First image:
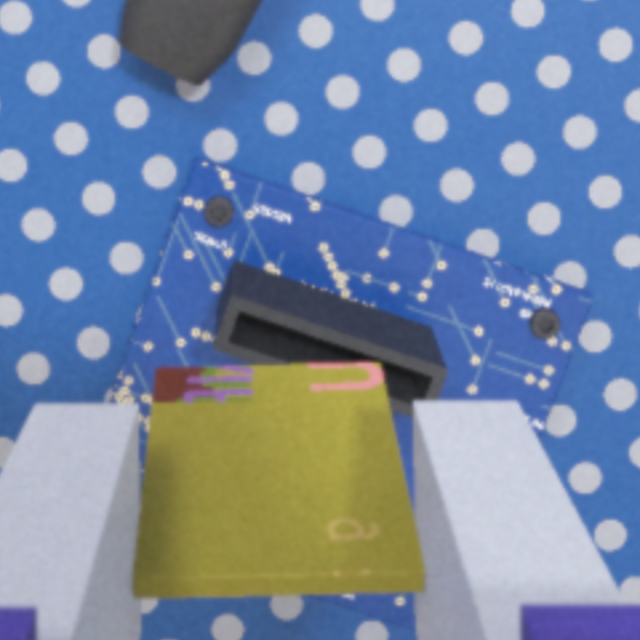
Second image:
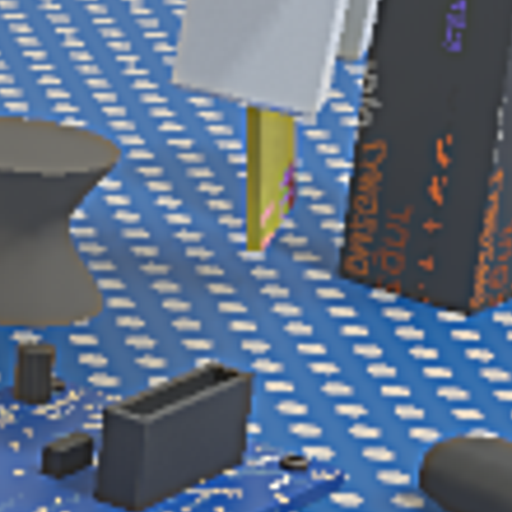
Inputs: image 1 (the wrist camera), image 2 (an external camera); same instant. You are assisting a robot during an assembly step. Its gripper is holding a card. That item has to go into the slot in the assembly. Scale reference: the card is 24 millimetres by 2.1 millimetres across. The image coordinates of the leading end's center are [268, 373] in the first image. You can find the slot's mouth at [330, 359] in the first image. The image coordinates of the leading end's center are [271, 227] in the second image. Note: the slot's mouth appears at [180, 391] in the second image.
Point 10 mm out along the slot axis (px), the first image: [335, 394]
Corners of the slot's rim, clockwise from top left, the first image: [239, 310], [433, 376], [421, 408], [227, 342]
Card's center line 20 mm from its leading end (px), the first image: [274, 492]
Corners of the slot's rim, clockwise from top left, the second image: [117, 408], [216, 366], [241, 374], [143, 417]
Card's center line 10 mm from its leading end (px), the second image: [270, 159]
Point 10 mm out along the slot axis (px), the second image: [188, 325]
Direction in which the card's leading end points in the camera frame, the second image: [0.04, 0.93, 0.38]
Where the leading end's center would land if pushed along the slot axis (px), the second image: [251, 384]
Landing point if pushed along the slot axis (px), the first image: [266, 293]

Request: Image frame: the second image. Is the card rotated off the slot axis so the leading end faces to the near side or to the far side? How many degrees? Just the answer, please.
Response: 0 deg

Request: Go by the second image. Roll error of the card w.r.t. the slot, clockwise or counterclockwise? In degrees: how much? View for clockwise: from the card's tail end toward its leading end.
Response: 20 deg counterclockwise

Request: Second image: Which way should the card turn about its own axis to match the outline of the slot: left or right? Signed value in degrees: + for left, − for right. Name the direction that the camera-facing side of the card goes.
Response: 20

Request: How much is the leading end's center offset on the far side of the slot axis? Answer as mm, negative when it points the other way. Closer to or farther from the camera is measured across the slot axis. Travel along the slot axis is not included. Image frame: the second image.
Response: 7

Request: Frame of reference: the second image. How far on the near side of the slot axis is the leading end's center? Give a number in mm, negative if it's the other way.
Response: -7

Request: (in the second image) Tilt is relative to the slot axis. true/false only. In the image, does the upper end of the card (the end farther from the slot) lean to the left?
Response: true

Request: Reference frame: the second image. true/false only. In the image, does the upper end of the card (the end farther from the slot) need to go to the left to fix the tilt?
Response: false
